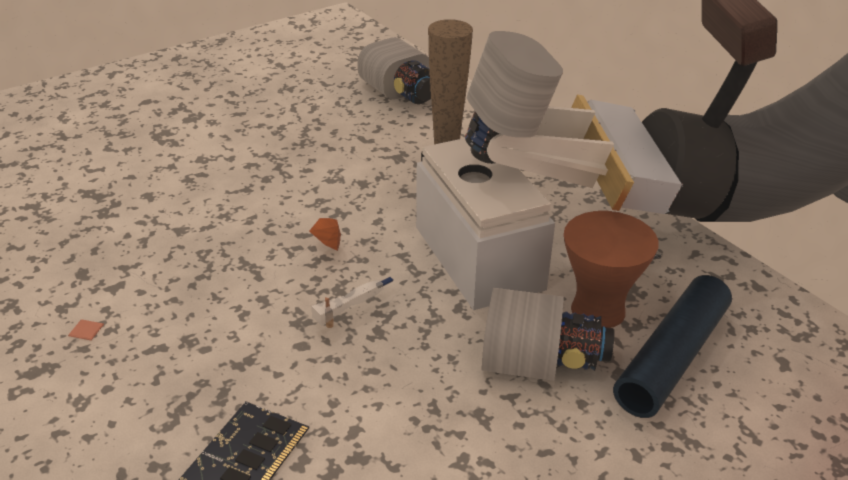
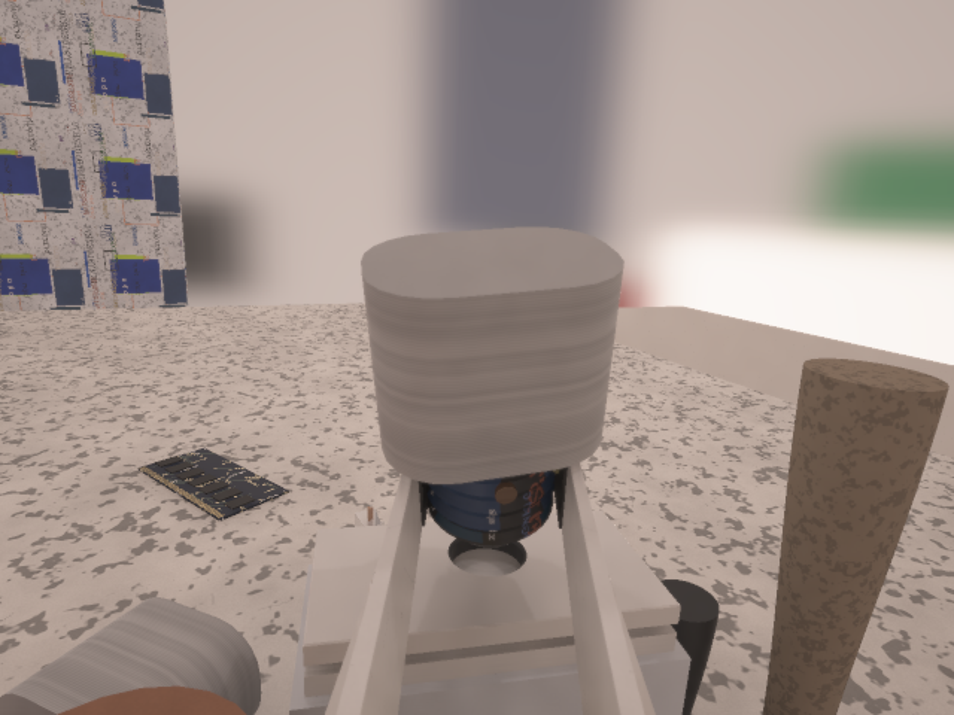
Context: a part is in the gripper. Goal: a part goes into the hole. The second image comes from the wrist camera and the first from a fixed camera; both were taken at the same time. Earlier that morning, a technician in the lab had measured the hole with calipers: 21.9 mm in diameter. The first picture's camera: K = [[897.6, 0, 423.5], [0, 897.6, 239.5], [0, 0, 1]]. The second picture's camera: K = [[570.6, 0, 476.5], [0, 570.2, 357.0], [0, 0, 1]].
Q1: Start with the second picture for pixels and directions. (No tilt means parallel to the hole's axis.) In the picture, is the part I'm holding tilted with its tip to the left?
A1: No
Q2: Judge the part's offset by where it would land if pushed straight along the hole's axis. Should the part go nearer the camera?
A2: No
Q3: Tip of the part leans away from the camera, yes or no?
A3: Yes
